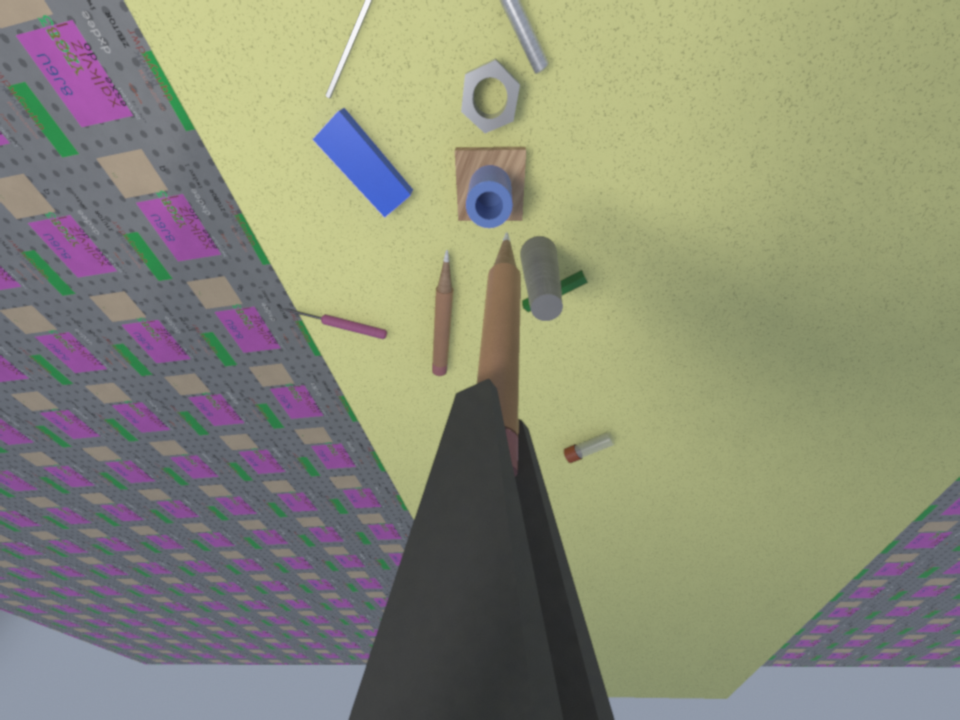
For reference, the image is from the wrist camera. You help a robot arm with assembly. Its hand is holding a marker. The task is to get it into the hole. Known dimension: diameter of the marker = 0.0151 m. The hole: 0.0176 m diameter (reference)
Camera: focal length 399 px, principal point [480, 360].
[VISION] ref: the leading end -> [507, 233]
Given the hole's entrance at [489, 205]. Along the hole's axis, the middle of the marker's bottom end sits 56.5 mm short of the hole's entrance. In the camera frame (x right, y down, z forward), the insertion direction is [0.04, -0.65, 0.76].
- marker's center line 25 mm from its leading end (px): [505, 263]
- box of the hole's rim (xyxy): [475, 191, 503, 219]

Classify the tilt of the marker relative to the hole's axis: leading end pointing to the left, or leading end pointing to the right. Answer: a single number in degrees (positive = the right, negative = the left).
2.3

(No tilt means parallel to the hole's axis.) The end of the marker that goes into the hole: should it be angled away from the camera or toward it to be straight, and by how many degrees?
Away from the camera, 9.3°

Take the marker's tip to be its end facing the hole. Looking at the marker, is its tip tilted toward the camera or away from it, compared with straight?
toward

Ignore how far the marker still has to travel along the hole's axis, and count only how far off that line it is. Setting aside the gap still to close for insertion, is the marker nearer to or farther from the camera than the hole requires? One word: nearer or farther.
nearer

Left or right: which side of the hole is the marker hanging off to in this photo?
right

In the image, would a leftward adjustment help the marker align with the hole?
Yes
